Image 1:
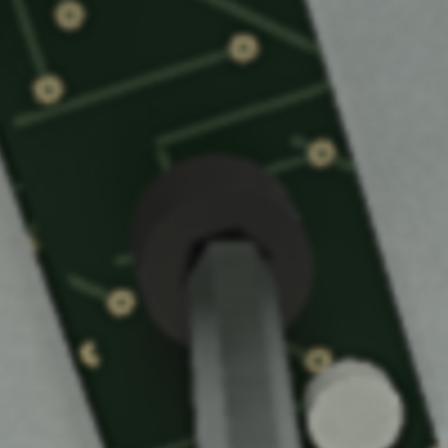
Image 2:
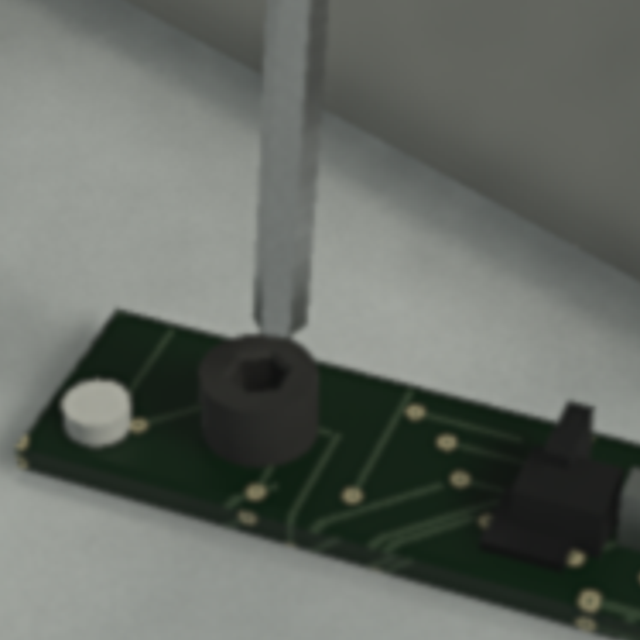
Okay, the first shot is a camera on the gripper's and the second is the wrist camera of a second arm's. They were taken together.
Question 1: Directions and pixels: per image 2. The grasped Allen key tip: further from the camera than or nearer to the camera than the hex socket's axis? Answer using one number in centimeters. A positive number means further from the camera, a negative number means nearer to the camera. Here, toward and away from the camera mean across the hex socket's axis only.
-0.1
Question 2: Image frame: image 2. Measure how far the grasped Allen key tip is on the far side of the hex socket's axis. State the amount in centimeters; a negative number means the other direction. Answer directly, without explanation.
-0.1
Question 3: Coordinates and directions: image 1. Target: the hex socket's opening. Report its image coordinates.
(226, 272)
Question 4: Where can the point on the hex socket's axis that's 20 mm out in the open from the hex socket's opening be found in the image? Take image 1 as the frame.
(262, 376)
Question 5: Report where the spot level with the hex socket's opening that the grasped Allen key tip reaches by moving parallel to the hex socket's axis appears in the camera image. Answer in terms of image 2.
(281, 378)
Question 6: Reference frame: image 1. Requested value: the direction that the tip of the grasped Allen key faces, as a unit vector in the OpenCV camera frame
[0.00, -0.34, 0.94]
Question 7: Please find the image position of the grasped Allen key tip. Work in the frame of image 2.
(279, 323)
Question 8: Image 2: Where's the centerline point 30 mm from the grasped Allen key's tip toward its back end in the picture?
(293, 85)
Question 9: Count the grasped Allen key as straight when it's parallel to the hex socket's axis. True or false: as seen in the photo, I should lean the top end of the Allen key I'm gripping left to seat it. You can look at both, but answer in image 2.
True
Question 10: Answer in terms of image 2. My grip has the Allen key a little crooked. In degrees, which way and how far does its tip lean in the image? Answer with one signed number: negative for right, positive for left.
4.3°
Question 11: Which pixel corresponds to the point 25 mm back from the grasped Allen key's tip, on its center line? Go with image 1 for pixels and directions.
(245, 410)
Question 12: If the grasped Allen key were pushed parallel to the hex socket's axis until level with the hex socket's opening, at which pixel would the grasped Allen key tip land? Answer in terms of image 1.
(217, 237)
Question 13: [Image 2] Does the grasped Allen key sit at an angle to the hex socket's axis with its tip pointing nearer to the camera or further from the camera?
Nearer
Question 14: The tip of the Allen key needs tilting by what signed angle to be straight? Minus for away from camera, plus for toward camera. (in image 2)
-2.9°
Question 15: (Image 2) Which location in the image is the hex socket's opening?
(258, 371)
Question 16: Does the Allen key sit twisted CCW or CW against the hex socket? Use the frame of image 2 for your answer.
It sits twisted 17.5° CW.
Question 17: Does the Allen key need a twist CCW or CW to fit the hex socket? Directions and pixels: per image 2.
It needs a 17.5° twist CCW.
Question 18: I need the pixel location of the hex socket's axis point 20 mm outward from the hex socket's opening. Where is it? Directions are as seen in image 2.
(251, 229)
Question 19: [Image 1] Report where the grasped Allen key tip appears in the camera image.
(230, 275)
